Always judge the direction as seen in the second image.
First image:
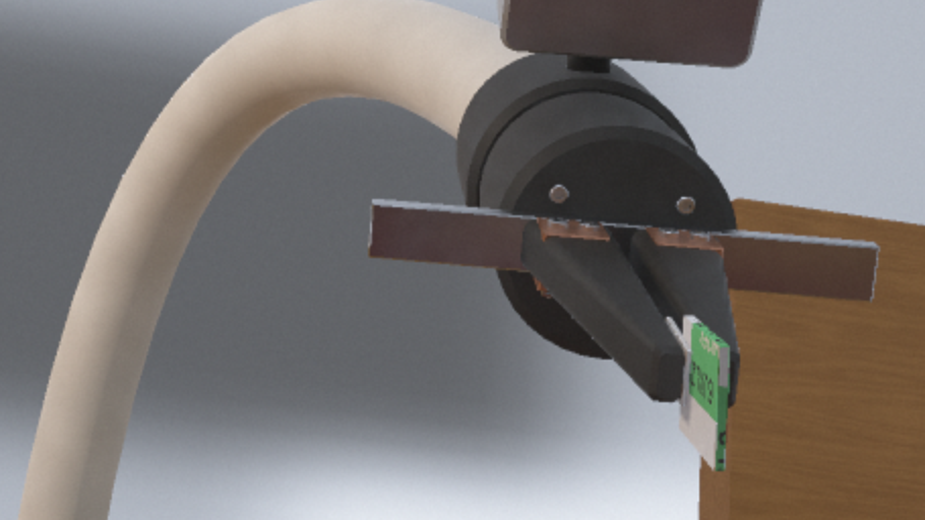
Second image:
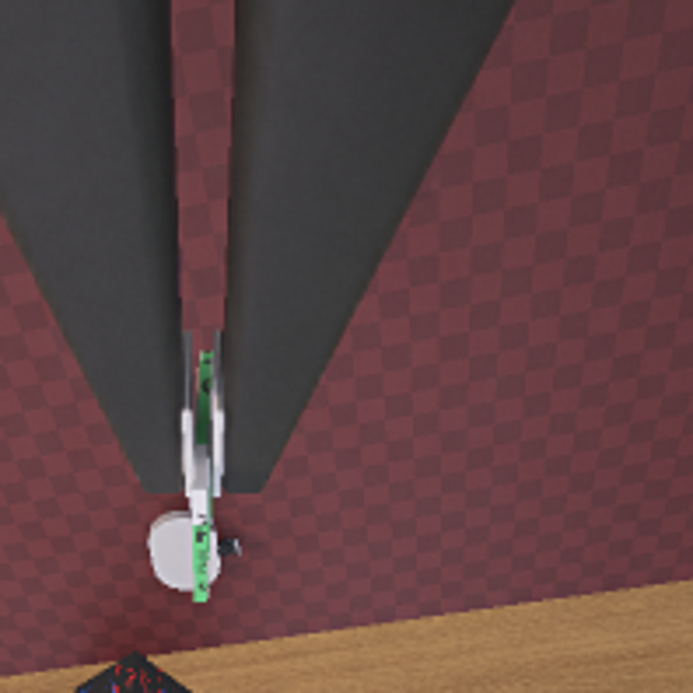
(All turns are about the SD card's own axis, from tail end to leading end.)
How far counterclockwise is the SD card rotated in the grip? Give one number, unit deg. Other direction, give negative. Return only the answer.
-2.6
